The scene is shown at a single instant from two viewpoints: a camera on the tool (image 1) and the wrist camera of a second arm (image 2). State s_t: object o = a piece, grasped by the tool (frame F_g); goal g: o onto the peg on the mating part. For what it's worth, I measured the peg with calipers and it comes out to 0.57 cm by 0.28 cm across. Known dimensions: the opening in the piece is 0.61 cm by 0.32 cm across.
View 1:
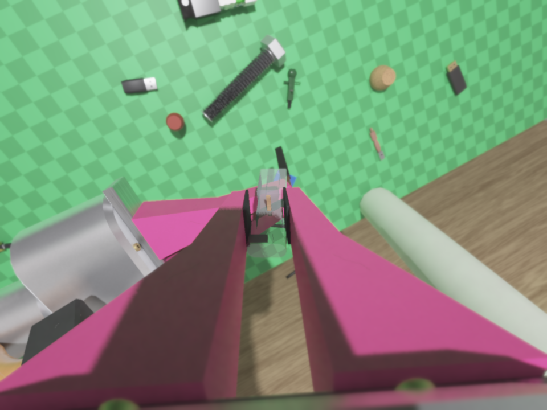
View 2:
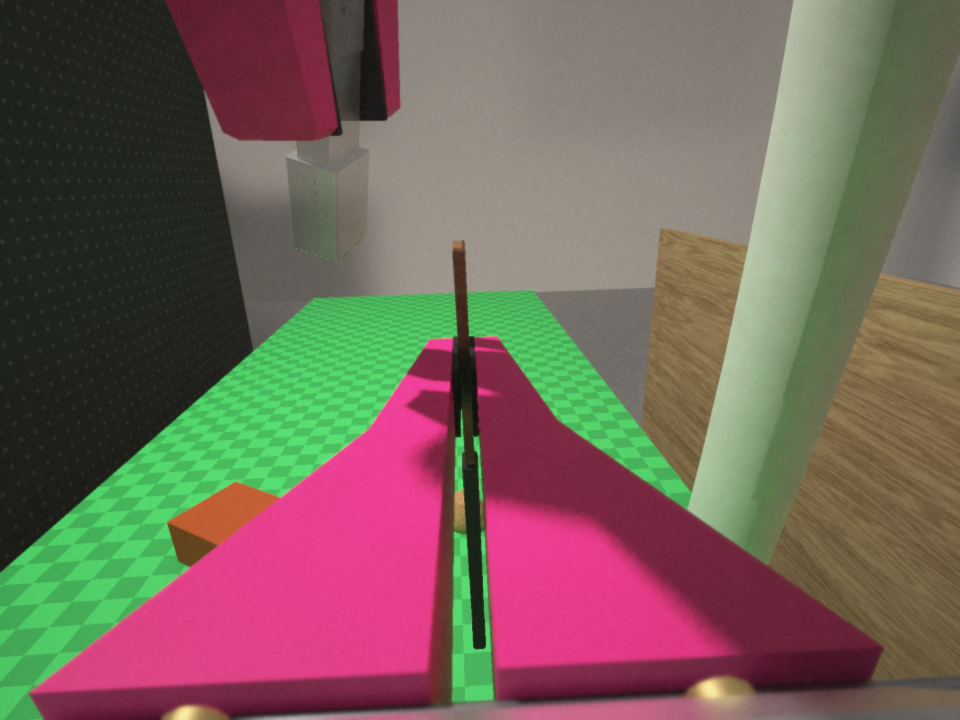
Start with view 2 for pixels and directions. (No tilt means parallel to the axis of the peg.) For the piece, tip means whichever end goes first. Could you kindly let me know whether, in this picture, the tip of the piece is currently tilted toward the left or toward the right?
The tip is tilted toward the left.
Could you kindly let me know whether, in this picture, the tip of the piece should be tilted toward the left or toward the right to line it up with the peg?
The tip should be tilted toward the right.
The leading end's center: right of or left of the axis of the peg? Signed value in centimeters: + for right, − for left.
-2.7
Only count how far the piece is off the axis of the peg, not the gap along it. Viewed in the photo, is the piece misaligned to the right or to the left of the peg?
Left
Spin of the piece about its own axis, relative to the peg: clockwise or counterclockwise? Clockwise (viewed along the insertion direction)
clockwise
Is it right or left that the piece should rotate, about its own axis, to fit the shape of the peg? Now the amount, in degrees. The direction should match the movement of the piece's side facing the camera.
right, 19°
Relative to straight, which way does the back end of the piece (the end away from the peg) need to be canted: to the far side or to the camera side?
Far side
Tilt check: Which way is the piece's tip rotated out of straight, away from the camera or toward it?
The tip is rotated 12° away from the camera.
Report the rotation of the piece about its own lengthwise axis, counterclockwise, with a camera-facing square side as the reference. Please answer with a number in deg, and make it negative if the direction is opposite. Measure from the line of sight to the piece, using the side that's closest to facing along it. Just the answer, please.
-30
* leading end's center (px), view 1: (273, 176)
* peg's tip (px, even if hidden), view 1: (294, 215)
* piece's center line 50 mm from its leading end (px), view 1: (266, 249)
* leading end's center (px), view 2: (331, 241)
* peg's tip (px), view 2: (458, 244)
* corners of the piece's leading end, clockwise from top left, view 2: (291, 247), (325, 221), (367, 235), (337, 263)
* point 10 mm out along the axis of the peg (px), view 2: (456, 197)
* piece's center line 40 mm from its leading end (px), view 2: (326, 16)
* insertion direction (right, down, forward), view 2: [0.03, 0.84, 0.54]
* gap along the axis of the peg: 0.2 cm
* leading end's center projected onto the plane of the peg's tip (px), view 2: (333, 252)
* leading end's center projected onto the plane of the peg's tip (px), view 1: (273, 175)
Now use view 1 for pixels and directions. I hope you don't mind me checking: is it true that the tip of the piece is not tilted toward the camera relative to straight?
No
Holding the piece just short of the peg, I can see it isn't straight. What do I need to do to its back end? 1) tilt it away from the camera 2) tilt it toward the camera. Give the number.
2
